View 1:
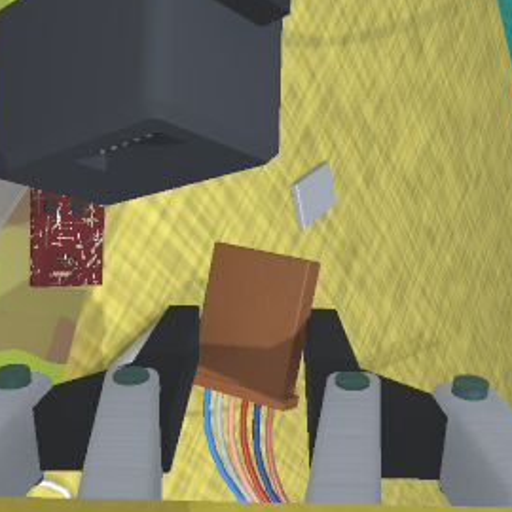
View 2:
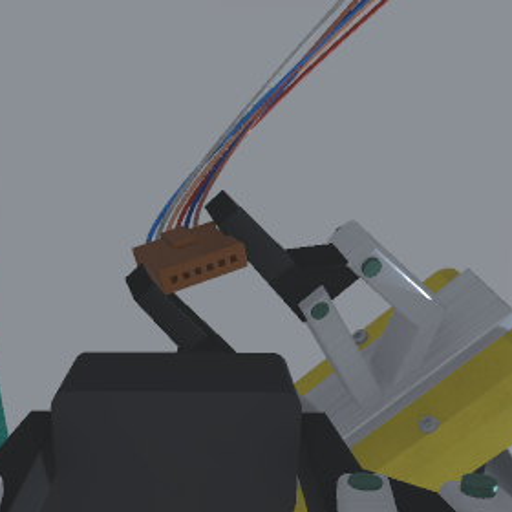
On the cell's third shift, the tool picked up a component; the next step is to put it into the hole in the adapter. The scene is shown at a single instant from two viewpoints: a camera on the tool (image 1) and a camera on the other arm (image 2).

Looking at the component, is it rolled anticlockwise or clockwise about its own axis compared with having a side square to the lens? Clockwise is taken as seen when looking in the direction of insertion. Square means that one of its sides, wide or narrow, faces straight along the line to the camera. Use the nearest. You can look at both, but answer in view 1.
Anticlockwise
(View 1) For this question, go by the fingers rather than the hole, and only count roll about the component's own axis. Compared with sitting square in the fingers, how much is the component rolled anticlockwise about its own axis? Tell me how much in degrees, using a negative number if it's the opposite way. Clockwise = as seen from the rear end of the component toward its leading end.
26.0
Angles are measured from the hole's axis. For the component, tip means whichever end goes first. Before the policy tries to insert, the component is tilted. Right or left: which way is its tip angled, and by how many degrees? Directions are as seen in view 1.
Right, 8.6 degrees
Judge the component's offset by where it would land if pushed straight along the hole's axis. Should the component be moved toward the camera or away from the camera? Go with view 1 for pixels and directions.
toward the camera
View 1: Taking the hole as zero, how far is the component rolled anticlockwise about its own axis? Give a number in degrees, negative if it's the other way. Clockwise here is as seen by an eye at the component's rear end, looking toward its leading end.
-16.3
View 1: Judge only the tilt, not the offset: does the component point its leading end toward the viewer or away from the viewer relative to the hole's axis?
Toward
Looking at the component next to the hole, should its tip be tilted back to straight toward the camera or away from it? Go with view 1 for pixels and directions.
Its tip should be tilted back away from the camera.
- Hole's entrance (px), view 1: (129, 152)
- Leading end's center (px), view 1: (267, 251)
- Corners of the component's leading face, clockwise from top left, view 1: (213, 240), (228, 243), (322, 262), (310, 260)
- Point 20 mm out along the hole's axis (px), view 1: (122, 300)
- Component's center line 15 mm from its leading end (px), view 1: (250, 339)
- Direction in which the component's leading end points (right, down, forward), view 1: [0.20, -0.97, -0.12]
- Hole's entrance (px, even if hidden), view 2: (213, 427)
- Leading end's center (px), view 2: (204, 269)
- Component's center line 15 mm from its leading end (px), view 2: (185, 254)
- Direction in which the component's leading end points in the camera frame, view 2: [0.26, 0.42, -0.87]
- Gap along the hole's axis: 8 mm
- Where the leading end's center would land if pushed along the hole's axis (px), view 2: (204, 276)
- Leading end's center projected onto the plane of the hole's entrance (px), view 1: (268, 205)
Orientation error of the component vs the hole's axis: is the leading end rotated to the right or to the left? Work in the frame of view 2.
Right
